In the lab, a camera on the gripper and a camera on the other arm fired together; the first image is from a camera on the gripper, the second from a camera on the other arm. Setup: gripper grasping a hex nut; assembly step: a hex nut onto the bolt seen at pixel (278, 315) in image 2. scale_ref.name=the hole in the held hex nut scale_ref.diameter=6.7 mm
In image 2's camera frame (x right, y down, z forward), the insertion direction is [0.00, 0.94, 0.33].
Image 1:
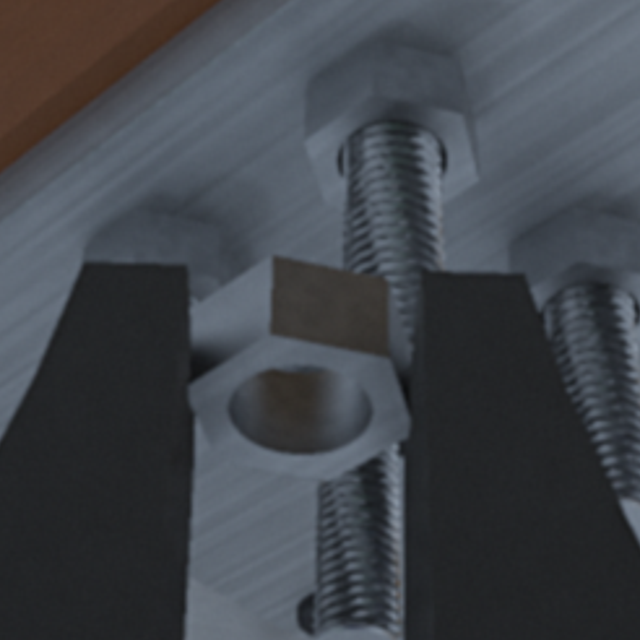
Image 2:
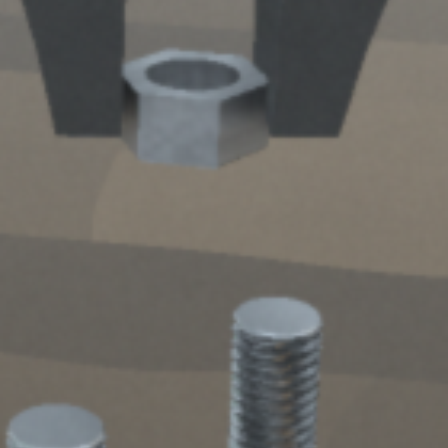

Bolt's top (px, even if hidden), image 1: (394, 379)
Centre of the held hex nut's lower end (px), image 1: (302, 327)
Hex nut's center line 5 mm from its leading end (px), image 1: (300, 409)
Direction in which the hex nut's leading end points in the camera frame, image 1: [0.02, -0.79, 0.61]
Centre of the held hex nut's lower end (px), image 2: (190, 142)
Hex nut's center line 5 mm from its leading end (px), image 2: (192, 75)
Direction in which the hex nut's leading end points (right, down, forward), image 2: [0.00, 0.94, 0.33]
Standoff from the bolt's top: 7.3 mm
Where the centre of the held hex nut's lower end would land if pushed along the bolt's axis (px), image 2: (187, 236)
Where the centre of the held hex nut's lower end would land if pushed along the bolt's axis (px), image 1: (305, 217)
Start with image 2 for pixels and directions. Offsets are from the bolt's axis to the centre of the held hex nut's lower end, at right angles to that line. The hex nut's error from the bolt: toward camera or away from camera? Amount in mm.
Away from camera, 11.9 mm.
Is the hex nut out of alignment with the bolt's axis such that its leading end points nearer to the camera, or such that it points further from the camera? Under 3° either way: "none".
none
